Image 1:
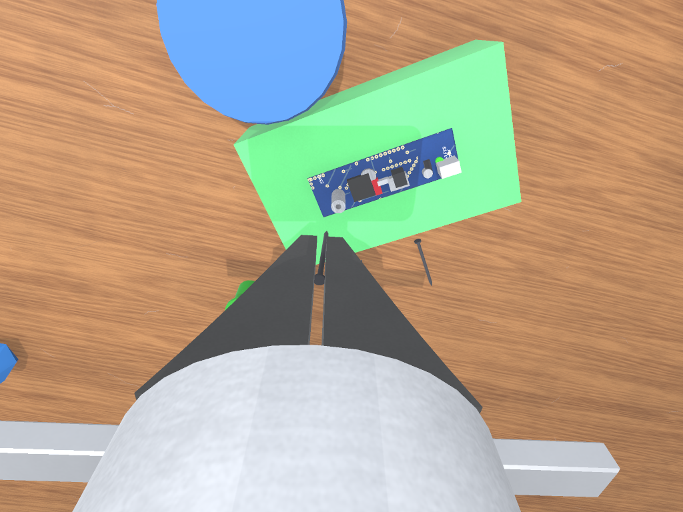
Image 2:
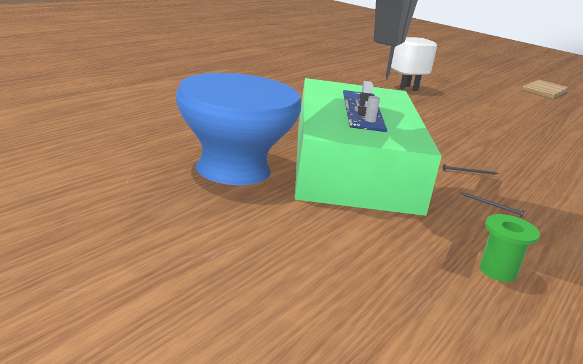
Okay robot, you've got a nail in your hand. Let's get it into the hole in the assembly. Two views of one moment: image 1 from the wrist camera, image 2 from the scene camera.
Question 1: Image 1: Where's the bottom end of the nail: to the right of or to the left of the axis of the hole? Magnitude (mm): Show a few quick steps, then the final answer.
Tip at (326, 230), hole at (338, 206)
Gap along the axis ≈ 12.3 mm
Pushed straight in, it lands at (327, 218)
Its miss has a component of 10.5 px to the left
Scale that way ≈ 2.25 px/mm
Offset = 10.5 / 2.25 = 4.7 mm
=> Left, 4.7 mm

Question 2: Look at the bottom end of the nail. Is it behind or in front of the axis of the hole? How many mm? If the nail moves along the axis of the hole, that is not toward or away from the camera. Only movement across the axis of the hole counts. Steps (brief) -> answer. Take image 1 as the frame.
Image 1: tip at (326, 230), hole at (338, 206)
Image 2: tip at (386, 79), hole at (374, 97)
Let g be the gap along the axis, d the offset away from image 1's camera, and s the offset to the right in image 1
s ≈ -4.7 mm
In image 1 it looks 10.1 mm out along the axis: 0.4 g + 0.92 d + 0.03 s = 10.1
In image 2 it looks 10.3 mm out along the axis: 0.96 g - 0.06 d + 0.26 s = 10.3
Solving: g = 12.4 mm, d = 5.8 mm
=> Behind, 5.8 mm

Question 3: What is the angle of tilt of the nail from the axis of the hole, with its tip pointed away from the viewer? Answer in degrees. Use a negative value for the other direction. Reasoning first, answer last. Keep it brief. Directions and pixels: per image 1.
Tip at (326, 230)
30 mm back along its center line: (320, 269)
If it were straight, that would be at (324, 270)
The difference has a component of 0.2 px toward the viewer
At about 2.37 px/mm, that's 0.2 / 2.37 = 0.1 mm
Its tail end leans asin(0.1 / 30) = 0° that way
=> 0

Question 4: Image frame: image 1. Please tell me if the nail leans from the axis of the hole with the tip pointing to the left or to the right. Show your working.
Tip at (326, 230)
30 mm back along its center line: (320, 269)
If it were straight, that would be at (324, 270)
The difference has a component of 3.7 px to the left
At about 2.84 px/mm, that's 3.7 / 2.84 = 1.3 mm
Its tail end leans asin(1.3 / 30) = 2° that way, so its tip points to the right
=> Right

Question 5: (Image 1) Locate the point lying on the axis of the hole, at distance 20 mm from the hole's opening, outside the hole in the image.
(338, 227)

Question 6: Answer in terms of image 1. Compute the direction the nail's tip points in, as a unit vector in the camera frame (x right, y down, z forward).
[0.04, -0.52, 0.86]

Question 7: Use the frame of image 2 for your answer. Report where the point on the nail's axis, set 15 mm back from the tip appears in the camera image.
(391, 52)

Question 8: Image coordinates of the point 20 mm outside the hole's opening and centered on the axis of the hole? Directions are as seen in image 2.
(381, 62)

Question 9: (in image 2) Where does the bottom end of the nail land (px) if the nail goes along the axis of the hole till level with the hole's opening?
(382, 101)

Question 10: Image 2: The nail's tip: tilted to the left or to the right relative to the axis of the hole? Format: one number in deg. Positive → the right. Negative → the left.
+1
